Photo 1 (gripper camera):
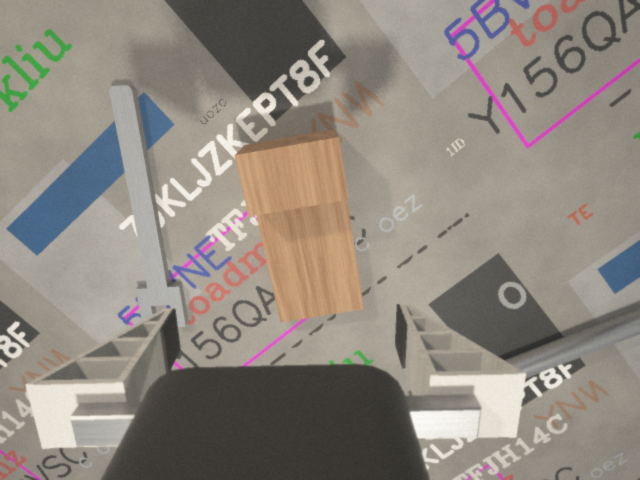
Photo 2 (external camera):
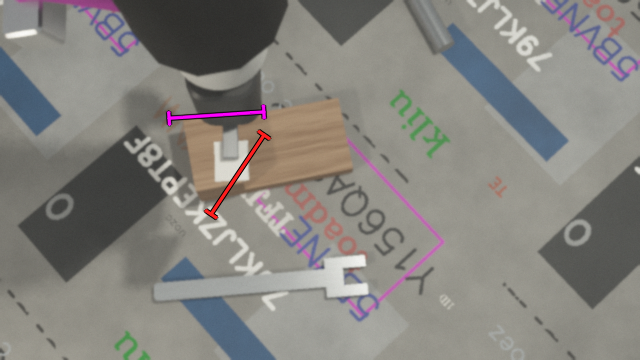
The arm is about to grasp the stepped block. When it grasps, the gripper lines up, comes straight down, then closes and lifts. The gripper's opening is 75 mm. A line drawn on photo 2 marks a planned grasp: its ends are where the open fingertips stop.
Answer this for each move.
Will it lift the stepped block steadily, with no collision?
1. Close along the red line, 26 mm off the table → No.
